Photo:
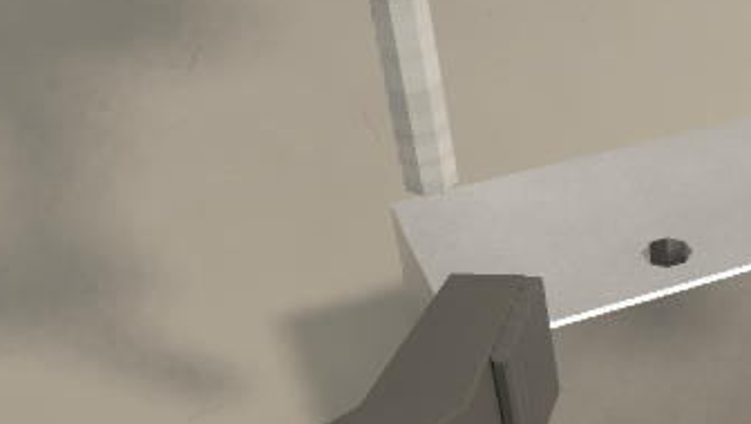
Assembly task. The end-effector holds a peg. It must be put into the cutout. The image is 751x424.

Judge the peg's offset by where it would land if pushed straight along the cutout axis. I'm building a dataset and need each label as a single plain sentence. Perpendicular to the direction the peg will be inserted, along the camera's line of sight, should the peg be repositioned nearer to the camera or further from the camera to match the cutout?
It should be repositioned further from the camera.
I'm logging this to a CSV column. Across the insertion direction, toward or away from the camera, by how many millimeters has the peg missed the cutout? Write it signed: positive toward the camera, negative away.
7.9
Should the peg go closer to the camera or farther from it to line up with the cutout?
Farther
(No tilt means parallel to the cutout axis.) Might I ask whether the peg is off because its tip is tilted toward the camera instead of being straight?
Yes
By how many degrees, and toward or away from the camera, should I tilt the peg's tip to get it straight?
3 degrees, away from the camera.
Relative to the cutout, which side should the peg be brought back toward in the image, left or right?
Right
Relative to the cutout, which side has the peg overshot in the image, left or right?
Left
